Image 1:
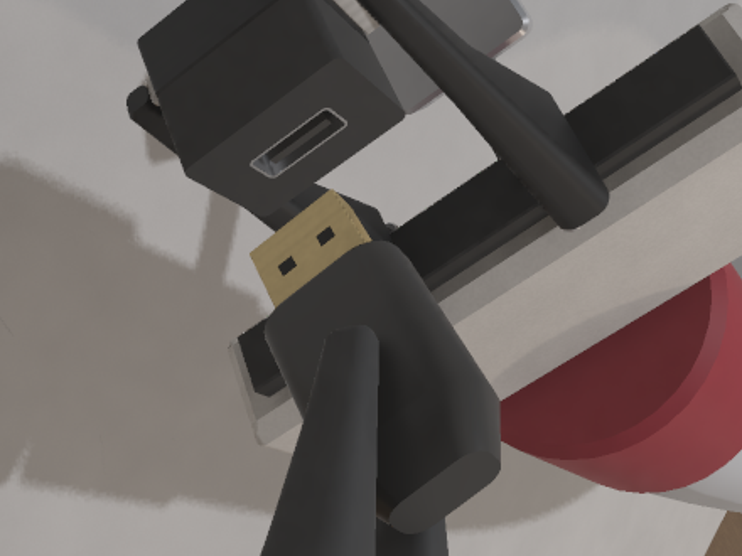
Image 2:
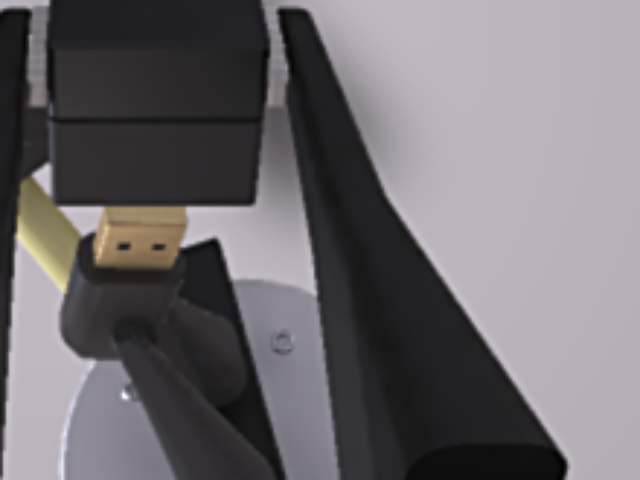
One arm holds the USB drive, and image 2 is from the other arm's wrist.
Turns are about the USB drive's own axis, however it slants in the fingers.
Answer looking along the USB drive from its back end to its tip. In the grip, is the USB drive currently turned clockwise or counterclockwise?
counterclockwise
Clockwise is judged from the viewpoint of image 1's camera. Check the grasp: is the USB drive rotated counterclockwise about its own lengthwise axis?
yes
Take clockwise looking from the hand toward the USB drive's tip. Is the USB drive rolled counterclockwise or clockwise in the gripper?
counterclockwise
